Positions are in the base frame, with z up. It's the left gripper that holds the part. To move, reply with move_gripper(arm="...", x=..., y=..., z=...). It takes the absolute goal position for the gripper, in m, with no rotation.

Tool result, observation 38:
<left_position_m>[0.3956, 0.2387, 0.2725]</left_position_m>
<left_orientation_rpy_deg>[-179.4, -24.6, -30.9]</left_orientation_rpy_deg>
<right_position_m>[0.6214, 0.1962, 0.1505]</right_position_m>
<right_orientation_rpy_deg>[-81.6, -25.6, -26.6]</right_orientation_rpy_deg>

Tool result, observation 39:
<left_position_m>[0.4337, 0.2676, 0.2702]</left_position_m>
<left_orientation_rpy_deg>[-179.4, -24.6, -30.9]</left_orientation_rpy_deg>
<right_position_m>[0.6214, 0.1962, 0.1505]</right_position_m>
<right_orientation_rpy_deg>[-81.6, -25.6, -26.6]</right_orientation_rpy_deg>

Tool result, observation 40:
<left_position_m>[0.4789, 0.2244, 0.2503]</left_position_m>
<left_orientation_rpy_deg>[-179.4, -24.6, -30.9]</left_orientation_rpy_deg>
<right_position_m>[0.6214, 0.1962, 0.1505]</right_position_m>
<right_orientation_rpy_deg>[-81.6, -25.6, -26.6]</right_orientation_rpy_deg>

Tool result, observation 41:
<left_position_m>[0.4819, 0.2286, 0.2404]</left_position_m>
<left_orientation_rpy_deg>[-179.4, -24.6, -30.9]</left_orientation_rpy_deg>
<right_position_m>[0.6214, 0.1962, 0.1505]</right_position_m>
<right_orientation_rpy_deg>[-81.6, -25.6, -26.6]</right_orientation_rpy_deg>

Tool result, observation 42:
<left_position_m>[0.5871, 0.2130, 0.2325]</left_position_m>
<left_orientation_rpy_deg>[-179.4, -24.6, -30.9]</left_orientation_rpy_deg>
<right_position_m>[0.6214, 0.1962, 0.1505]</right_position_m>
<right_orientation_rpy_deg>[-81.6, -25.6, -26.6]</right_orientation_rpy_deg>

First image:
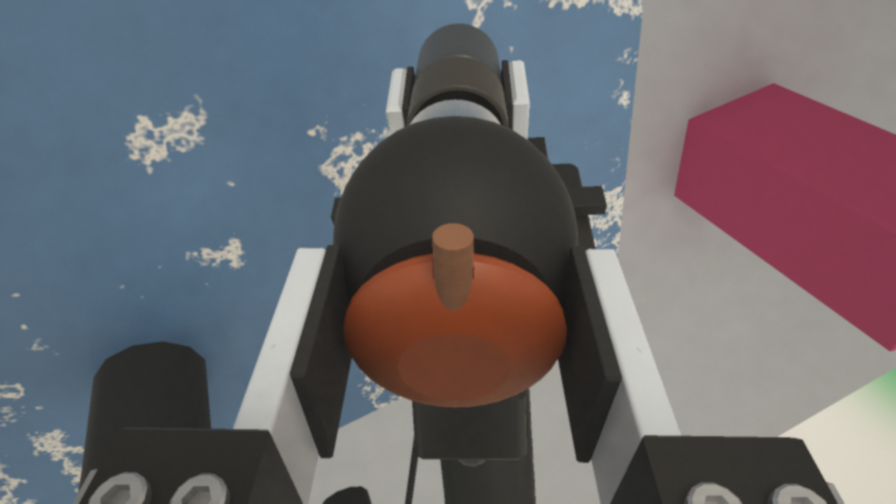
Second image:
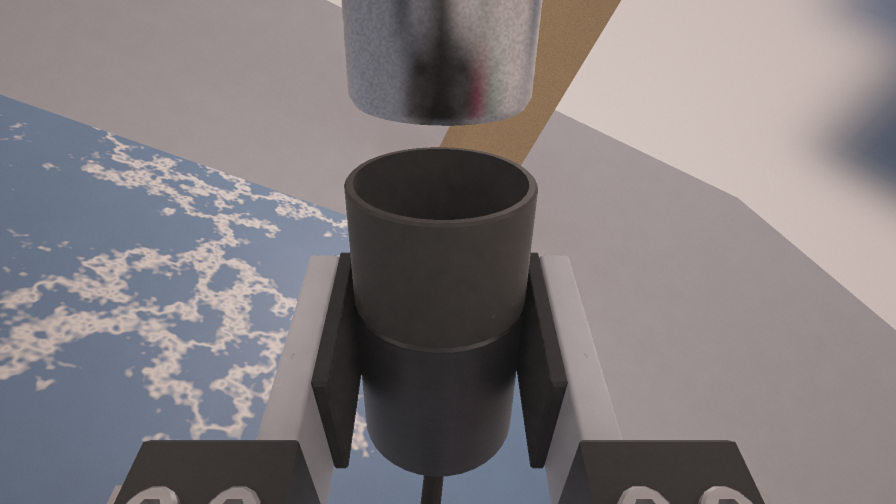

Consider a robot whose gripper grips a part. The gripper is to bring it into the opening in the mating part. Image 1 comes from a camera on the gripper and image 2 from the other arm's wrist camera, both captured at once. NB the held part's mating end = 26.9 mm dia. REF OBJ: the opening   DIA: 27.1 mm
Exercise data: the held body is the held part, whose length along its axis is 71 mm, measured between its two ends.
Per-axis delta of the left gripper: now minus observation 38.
[0.1915, -0.0257, -0.0400]
